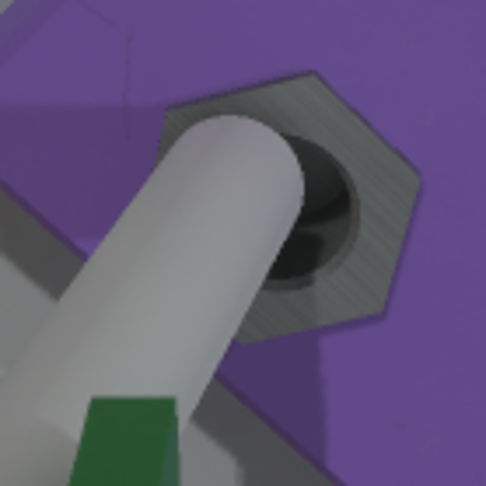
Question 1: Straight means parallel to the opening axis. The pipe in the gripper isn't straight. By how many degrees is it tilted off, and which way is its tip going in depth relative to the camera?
2.1°, tip away from the camera

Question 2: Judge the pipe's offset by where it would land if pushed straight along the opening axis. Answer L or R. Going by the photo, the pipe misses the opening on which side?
L

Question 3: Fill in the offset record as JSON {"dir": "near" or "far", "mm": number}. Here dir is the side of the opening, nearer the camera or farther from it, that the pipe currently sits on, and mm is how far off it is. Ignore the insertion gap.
{"dir": "near", "mm": 3}

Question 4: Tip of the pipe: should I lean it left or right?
Left.

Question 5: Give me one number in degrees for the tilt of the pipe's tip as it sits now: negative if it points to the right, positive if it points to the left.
-6.9°
